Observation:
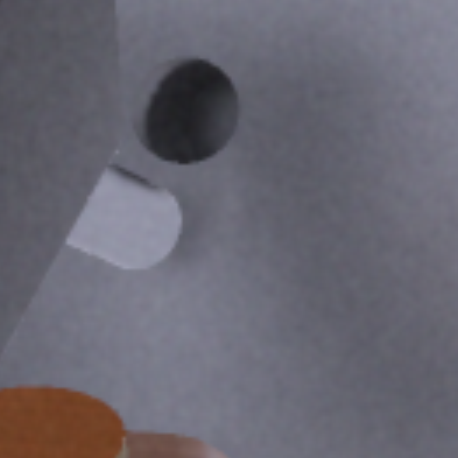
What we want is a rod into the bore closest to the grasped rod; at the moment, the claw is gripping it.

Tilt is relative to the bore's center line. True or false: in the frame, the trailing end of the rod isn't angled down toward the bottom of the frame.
True
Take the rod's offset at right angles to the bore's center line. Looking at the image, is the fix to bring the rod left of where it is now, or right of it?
The fix is to bring it right.
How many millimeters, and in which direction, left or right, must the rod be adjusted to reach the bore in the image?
0.9 mm, right
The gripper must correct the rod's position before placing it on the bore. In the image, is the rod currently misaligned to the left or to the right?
To the left
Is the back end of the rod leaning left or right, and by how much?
Left, 17°
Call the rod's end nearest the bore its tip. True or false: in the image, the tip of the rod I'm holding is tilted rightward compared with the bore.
True
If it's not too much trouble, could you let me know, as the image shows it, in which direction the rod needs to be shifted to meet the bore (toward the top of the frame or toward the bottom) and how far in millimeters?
Toward the top of the frame, 5.9 mm
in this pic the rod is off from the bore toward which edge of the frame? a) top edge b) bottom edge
b
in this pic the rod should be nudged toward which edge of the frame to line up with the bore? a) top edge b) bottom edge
a
